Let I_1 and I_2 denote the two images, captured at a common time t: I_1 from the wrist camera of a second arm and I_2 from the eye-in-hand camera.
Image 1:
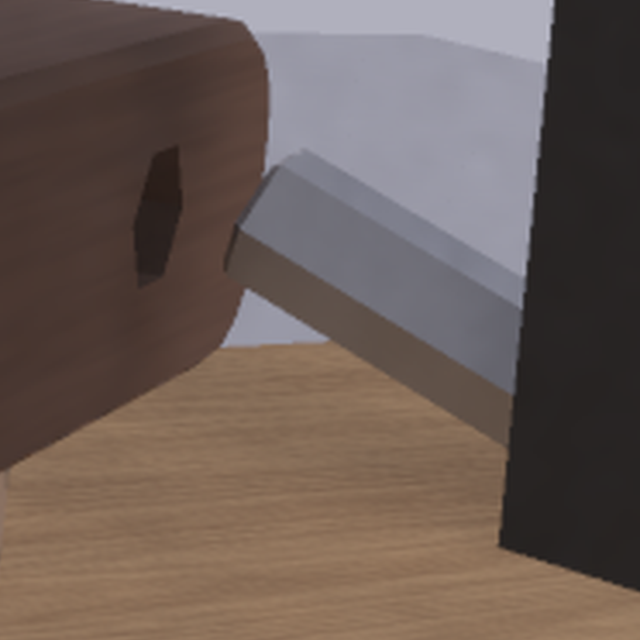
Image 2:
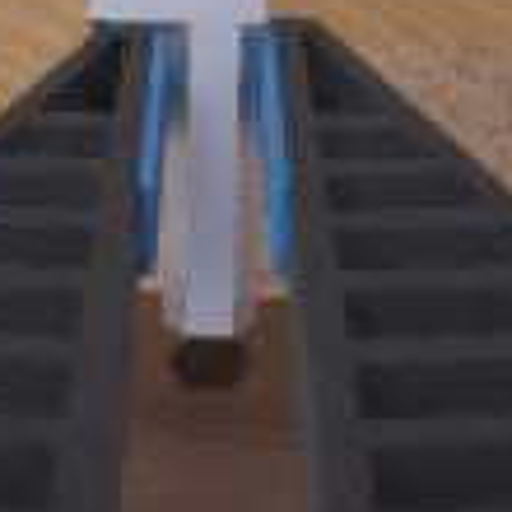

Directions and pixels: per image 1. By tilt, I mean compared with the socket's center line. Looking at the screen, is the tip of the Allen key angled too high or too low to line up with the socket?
Too high

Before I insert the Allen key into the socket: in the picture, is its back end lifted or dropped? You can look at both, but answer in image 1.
Dropped

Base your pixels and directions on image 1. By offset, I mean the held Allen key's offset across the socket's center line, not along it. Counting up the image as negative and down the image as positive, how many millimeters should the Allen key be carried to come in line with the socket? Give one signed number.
+1.6 mm

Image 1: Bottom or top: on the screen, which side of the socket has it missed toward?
top

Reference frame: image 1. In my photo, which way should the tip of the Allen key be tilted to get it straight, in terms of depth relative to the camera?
Away from the camera

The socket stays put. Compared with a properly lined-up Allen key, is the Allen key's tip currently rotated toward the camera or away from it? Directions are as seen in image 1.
The tip is rotated 4° toward the camera.
